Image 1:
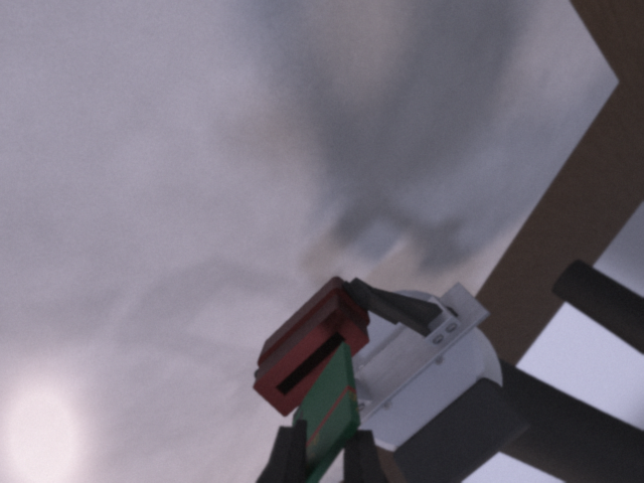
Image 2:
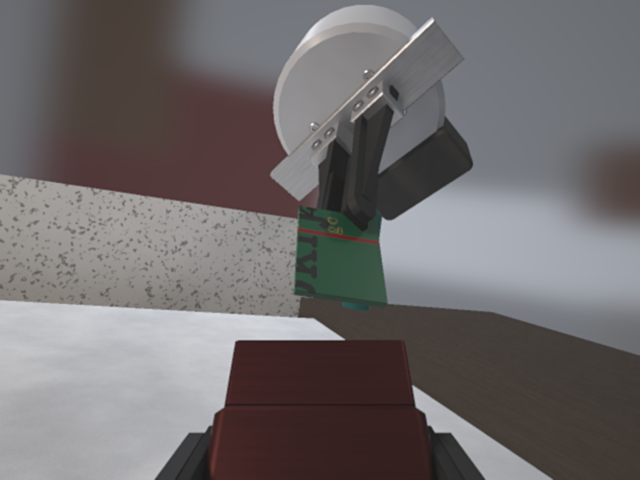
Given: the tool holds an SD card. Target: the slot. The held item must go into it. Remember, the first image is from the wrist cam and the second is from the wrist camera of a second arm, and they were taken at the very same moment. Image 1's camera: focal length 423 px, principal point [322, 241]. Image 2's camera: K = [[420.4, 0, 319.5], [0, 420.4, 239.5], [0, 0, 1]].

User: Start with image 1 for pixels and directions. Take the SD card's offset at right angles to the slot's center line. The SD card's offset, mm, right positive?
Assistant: 3.3 mm

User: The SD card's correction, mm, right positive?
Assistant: -3.3 mm

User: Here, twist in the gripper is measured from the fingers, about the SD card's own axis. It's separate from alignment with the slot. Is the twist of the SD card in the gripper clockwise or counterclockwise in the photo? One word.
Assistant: clockwise

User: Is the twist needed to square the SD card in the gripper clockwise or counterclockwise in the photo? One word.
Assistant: counterclockwise

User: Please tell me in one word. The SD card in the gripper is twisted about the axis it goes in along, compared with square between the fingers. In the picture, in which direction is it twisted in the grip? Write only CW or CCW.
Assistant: CW

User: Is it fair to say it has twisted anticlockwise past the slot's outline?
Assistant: Yes

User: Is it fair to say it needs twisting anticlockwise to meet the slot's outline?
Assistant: No

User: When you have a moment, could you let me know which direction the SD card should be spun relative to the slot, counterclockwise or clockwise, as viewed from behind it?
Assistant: Clockwise

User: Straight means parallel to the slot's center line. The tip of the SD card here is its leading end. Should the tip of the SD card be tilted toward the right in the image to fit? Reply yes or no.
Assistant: yes

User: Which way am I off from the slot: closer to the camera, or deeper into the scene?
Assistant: Closer to the camera.

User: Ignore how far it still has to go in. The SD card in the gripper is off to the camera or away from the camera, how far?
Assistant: To the camera, 4.2 mm.
